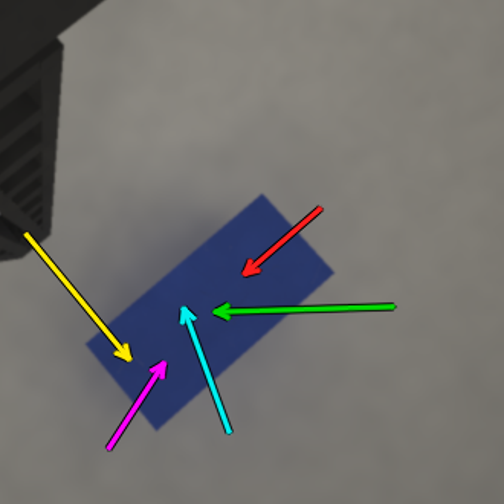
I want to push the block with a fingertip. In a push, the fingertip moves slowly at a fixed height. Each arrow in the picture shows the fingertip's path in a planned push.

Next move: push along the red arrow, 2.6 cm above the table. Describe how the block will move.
It slides along with almost no turn.
